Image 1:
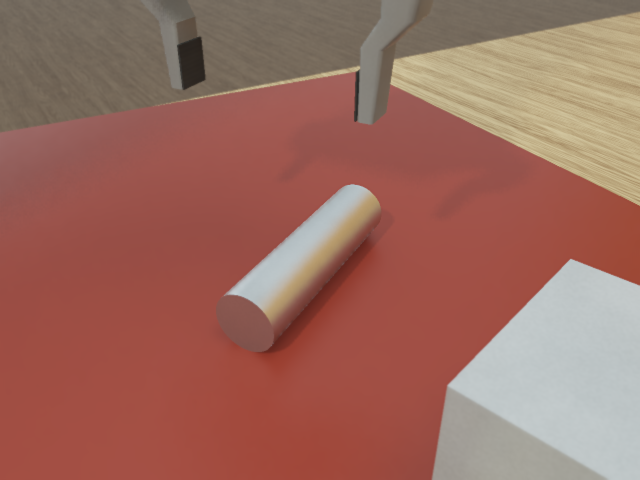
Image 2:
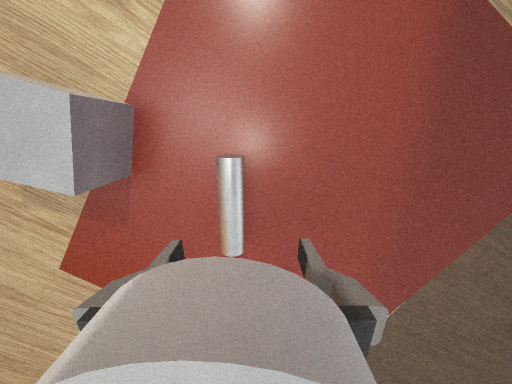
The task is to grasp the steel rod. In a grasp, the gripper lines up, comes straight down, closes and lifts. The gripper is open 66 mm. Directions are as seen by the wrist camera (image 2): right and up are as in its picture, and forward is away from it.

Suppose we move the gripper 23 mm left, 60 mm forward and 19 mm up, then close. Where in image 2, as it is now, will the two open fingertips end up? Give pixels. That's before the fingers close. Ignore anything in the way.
(183, 207) and (257, 206)

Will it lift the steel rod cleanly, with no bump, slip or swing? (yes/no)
yes

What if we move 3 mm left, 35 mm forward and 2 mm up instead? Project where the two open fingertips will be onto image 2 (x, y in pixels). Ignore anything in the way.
(196, 233) and (283, 232)

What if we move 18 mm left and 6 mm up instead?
(152, 239) and (266, 238)

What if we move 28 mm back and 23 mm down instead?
(158, 322) and (312, 321)

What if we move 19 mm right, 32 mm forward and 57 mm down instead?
(225, 311) and (314, 311)
